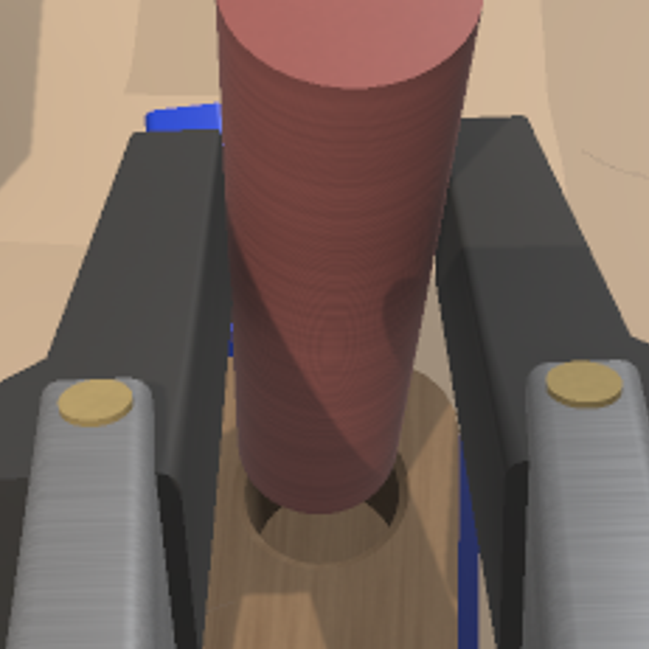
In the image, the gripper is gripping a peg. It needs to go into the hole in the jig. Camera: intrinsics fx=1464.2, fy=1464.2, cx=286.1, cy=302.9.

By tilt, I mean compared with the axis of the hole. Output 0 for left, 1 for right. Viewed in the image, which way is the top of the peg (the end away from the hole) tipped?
1

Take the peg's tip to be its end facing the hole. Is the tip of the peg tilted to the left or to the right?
The tip is tilted to the left.

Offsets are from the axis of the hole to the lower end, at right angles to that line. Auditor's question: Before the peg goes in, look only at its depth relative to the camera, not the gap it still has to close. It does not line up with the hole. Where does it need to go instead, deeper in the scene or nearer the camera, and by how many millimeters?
Deeper in the scene, 0.9 mm

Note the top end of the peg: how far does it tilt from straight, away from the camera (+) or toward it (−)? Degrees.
-4°

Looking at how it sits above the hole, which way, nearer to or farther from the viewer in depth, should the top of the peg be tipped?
Away from the viewer
